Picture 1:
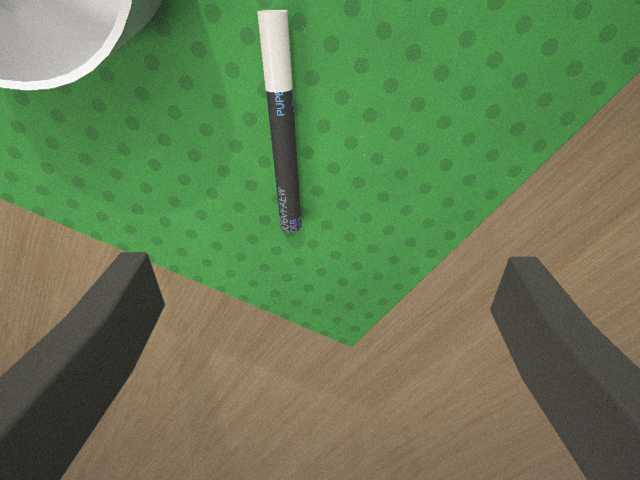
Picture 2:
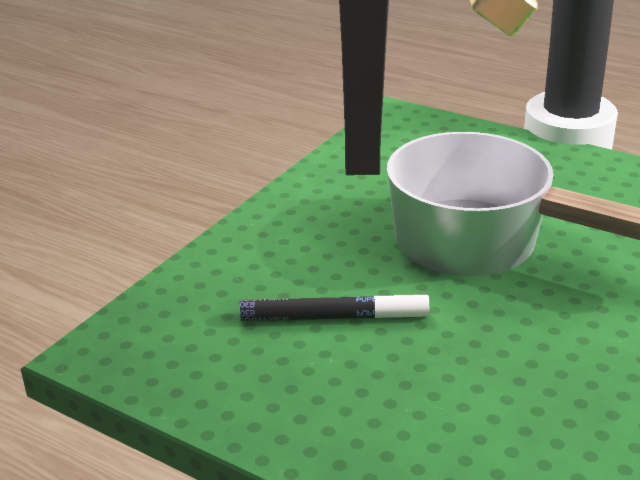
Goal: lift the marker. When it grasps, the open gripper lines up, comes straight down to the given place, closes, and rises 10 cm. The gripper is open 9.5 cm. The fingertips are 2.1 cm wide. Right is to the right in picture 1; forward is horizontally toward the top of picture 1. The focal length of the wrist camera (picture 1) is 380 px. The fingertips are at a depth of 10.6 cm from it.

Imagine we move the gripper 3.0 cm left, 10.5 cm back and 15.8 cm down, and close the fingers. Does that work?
No.
